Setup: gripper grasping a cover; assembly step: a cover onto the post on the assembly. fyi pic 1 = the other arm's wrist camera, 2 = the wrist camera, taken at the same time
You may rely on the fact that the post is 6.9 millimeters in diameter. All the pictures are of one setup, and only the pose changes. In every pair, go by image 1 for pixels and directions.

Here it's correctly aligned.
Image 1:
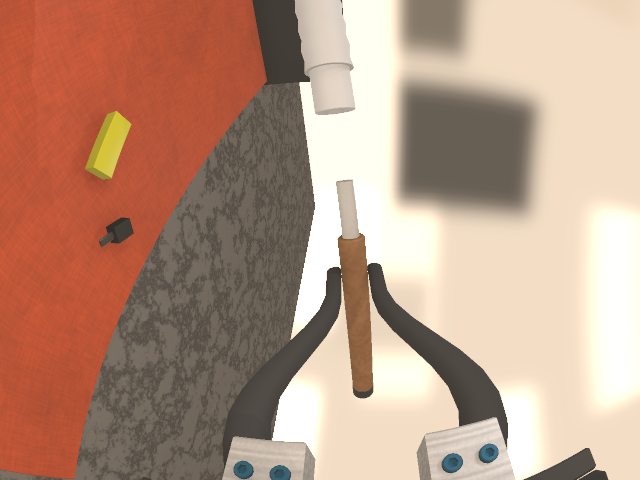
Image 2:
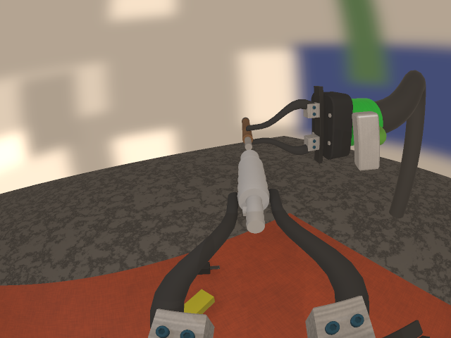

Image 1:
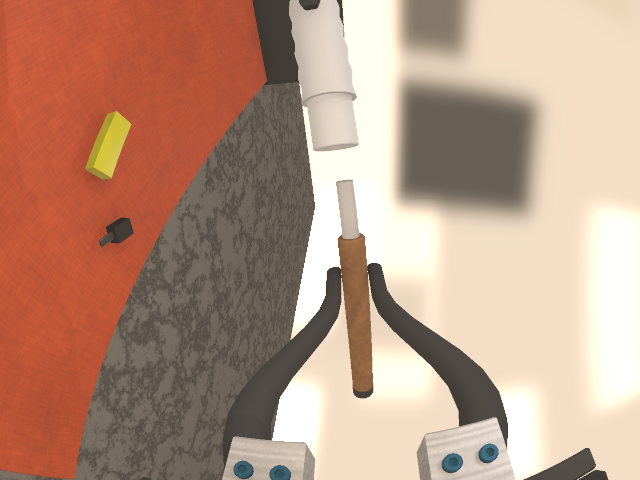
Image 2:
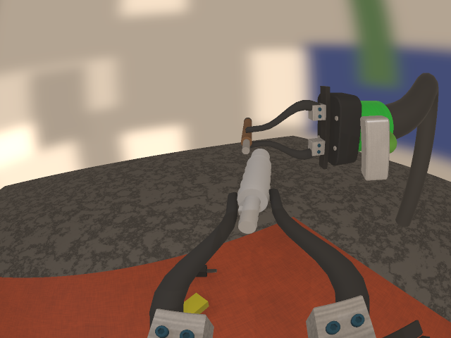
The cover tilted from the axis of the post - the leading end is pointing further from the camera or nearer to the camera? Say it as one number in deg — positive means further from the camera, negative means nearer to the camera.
-6
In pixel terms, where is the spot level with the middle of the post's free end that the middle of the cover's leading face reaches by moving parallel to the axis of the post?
(341, 185)

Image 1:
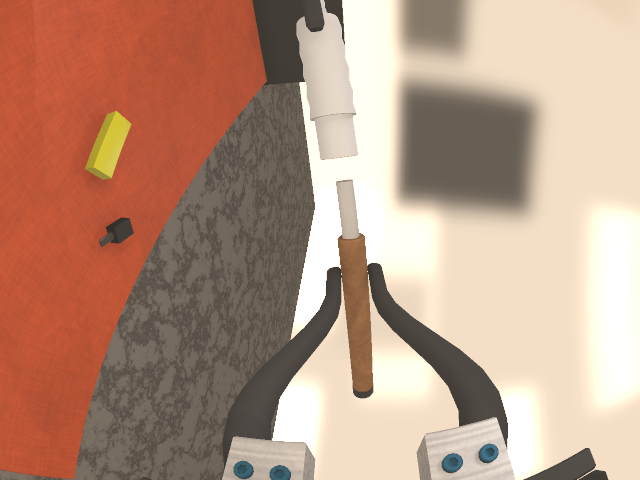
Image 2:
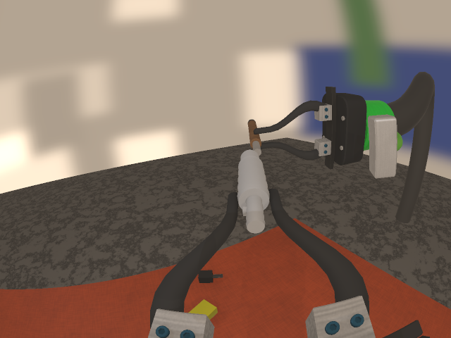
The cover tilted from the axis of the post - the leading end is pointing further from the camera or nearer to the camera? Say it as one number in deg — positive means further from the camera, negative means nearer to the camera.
1
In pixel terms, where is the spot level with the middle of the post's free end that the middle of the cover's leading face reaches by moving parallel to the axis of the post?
(342, 179)

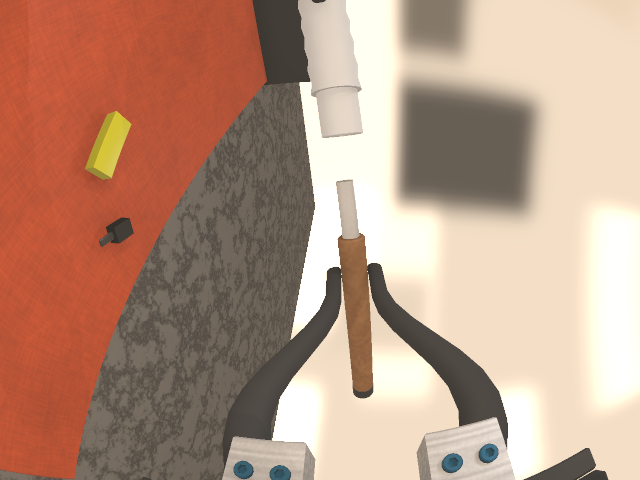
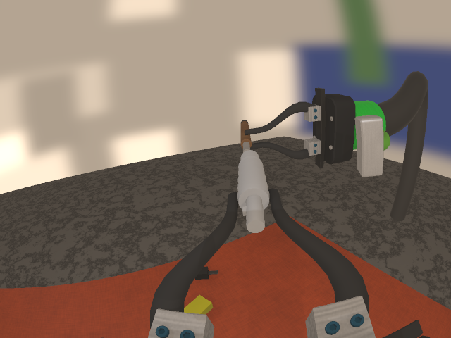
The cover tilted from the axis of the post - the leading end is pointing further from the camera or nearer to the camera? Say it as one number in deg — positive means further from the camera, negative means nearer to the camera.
0
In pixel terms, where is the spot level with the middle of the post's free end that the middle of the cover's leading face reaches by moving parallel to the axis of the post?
(348, 181)

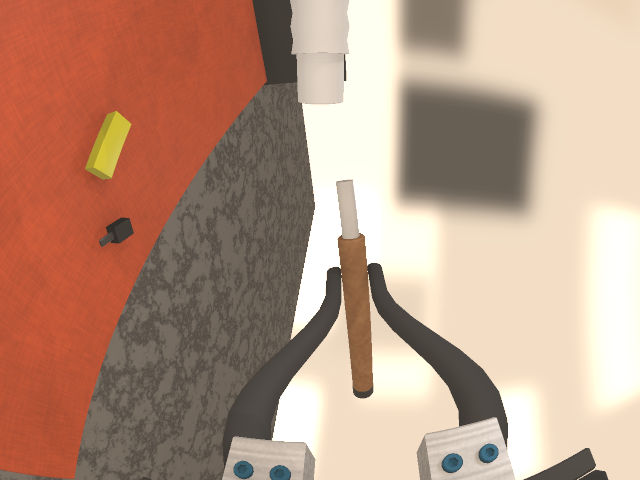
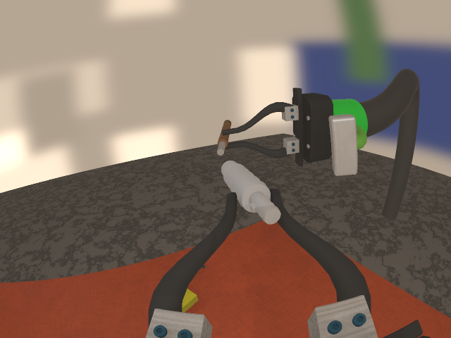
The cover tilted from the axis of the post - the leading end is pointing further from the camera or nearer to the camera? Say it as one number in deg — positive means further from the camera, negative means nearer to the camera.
19
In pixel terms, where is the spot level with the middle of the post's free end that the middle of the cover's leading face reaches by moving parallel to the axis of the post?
(332, 185)

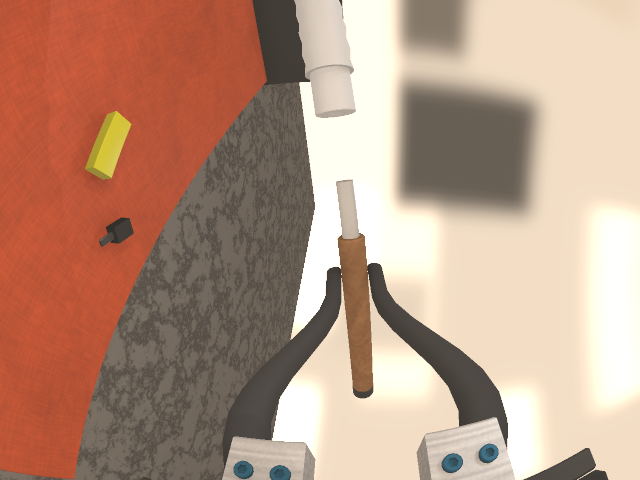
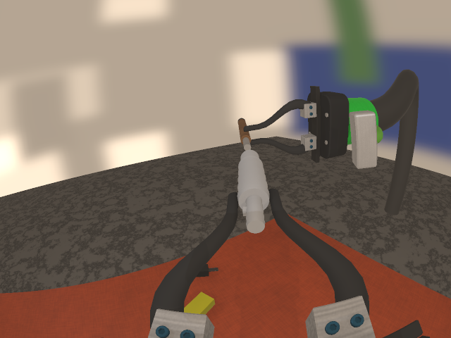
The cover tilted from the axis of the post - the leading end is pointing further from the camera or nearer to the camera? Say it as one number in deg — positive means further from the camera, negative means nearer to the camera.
-2
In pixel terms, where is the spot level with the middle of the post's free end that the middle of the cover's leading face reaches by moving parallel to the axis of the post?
(344, 180)
